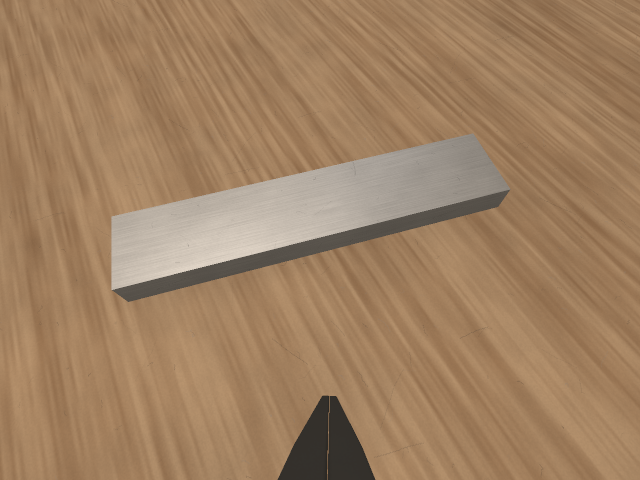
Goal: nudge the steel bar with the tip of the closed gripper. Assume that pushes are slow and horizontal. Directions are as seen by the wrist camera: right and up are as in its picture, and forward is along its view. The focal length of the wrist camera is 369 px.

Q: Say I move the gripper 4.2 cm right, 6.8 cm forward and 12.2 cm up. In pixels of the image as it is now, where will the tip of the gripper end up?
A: [398, 140]

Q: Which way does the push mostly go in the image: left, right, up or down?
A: up

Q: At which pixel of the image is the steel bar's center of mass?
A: [313, 211]

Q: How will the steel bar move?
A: It slides, and turns counterclockwise by about 25° (seen from above).
